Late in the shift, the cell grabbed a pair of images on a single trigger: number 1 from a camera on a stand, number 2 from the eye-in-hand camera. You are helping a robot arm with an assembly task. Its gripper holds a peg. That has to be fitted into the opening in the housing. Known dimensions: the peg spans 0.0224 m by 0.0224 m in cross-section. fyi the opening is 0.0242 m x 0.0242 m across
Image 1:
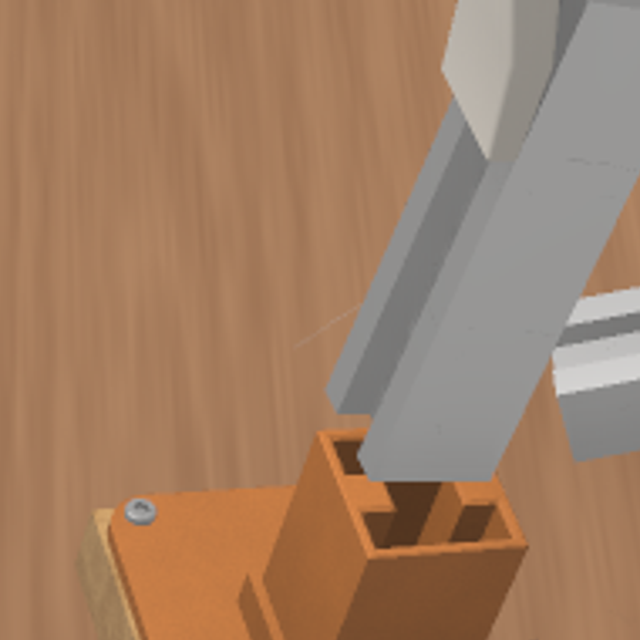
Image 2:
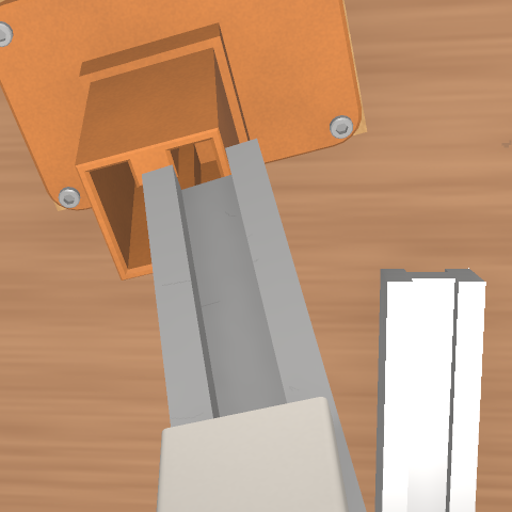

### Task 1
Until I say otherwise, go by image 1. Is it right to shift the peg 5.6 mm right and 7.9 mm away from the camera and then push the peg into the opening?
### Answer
No. That move goes the wrong way. Tilt the peg's rear end 2° left and 7° towards the camera, pivoting on its tip. Shift the peg 5.6 mm right and 7.9 mm towards the camera. Then guide it straight in.
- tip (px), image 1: (407, 436)
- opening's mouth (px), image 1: (423, 486)
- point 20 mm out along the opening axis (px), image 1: (457, 404)
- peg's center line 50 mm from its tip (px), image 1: (514, 204)
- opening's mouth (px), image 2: (166, 210)
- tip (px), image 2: (214, 202)
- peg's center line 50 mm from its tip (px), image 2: (253, 392)
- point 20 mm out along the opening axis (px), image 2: (165, 268)
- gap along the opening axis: 2.1 mm
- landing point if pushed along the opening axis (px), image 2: (213, 197)
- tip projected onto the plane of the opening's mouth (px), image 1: (403, 444)
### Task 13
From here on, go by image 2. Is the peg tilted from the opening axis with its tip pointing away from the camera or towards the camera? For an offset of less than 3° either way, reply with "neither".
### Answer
towards
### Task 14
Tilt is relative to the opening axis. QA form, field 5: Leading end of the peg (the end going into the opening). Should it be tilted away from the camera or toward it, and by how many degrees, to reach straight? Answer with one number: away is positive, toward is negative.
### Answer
5°
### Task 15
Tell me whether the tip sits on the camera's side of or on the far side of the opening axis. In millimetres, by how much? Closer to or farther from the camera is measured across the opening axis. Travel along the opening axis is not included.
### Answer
camera's side, 2.8 mm
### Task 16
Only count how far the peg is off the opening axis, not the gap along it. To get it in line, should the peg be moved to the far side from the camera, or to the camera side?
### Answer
To the far side from the camera, 2.8 mm.
